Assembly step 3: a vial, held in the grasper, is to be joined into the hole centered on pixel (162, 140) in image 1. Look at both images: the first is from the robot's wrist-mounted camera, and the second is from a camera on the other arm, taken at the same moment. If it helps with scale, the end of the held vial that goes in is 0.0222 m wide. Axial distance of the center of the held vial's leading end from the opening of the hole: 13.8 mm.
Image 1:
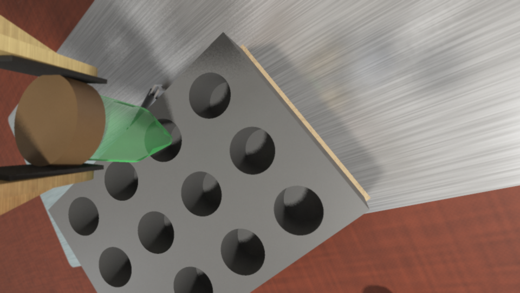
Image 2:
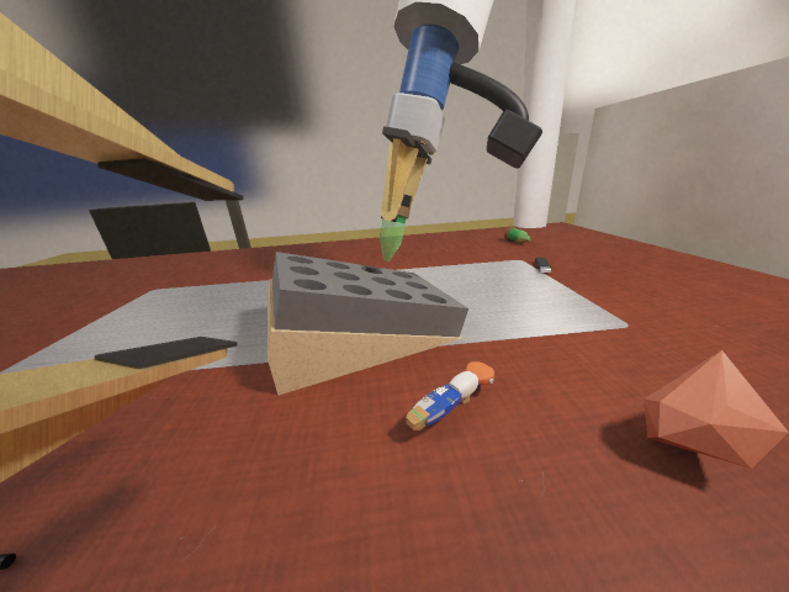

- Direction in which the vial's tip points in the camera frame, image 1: [0.35, 0.09, 0.93]
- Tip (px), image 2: [386, 260]
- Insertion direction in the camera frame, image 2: [-0.24, 0.93, 0.27]

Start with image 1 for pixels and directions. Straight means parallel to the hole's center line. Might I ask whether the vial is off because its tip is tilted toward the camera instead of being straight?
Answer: Yes
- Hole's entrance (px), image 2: [371, 270]

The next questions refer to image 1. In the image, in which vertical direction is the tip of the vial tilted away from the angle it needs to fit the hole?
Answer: Down
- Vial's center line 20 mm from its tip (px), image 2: [390, 240]
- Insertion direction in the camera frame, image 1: [0.28, -0.02, 0.96]
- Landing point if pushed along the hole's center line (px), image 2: [383, 273]
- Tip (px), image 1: [167, 139]
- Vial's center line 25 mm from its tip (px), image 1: [124, 132]
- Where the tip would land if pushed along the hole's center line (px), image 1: [183, 139]

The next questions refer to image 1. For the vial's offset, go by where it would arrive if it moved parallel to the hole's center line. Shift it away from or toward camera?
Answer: Away

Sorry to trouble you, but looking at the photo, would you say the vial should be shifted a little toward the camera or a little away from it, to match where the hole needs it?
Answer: away
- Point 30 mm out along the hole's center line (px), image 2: [378, 241]

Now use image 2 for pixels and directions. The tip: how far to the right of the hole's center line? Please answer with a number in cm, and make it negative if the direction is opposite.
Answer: 1.20

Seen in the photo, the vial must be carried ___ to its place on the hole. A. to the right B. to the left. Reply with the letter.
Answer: B
